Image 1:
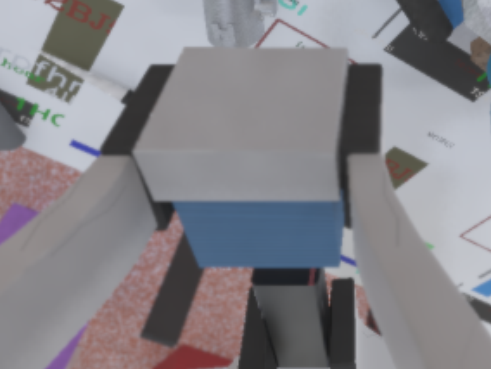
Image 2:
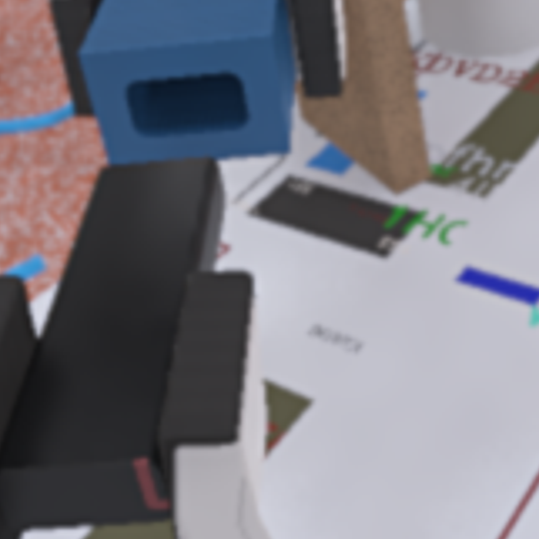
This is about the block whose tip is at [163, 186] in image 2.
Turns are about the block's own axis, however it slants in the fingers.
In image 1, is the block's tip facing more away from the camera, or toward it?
Toward
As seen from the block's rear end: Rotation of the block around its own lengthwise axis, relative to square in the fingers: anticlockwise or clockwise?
Anticlockwise
